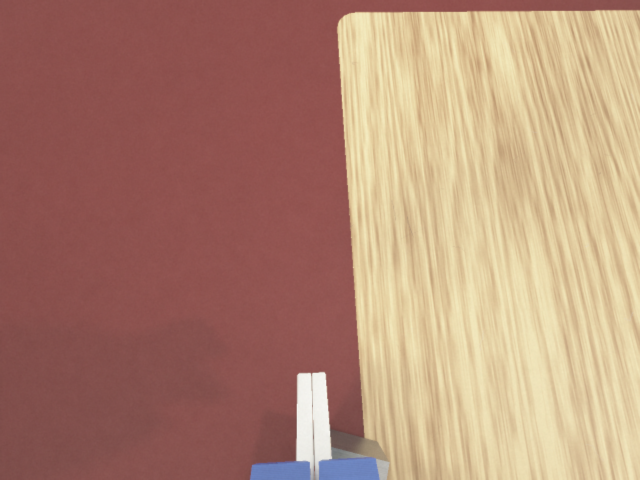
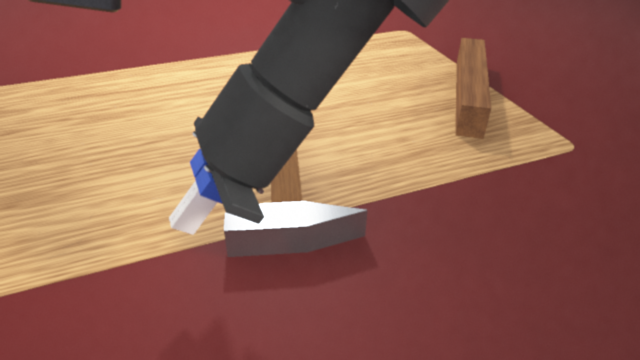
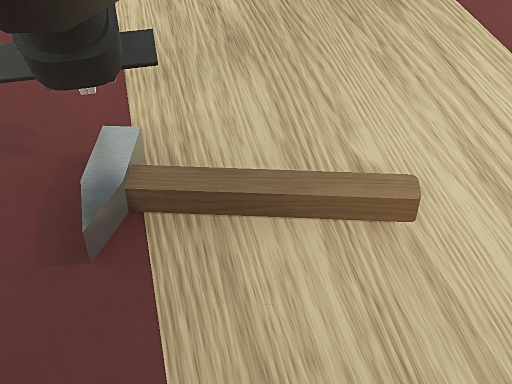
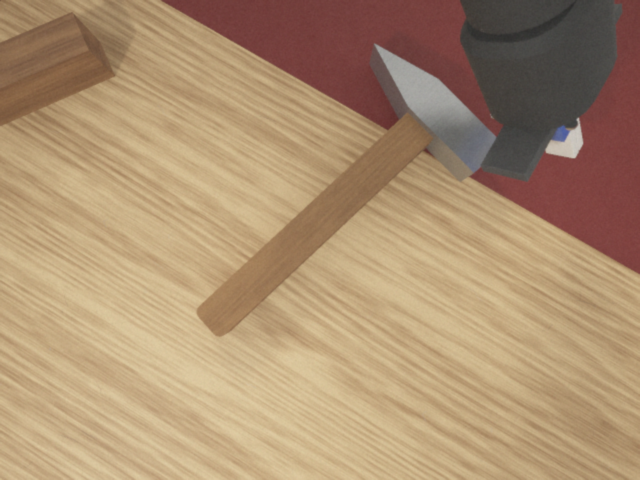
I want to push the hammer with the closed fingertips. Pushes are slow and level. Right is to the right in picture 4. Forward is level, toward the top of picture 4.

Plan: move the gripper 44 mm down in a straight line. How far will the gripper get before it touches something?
About 35 mm
